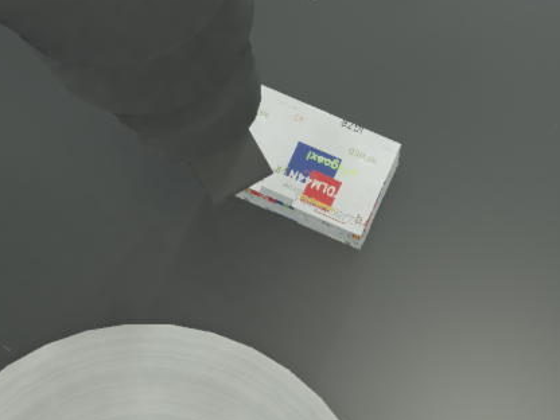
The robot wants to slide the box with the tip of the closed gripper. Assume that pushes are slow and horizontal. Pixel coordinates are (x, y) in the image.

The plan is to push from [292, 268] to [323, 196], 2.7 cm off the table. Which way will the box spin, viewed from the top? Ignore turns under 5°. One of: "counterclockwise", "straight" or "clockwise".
counterclockwise

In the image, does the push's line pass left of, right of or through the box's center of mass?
Right of it

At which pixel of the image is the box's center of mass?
[304, 166]

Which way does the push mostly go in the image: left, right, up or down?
up
